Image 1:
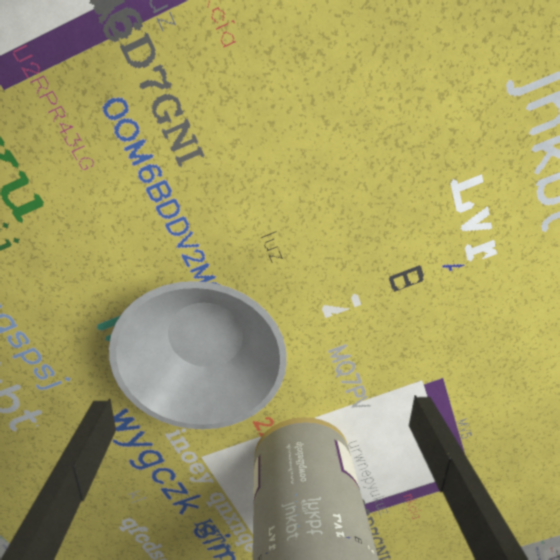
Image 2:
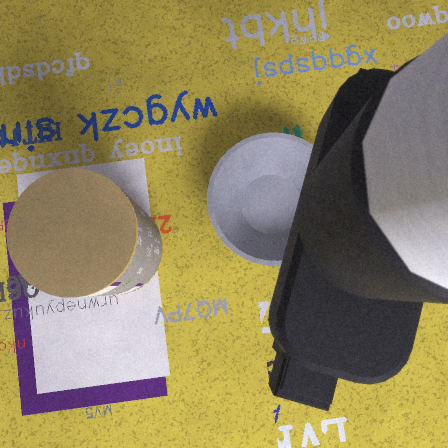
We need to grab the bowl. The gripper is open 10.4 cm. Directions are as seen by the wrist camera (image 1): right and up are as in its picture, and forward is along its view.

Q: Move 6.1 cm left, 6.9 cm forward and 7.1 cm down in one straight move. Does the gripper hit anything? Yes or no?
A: Yes
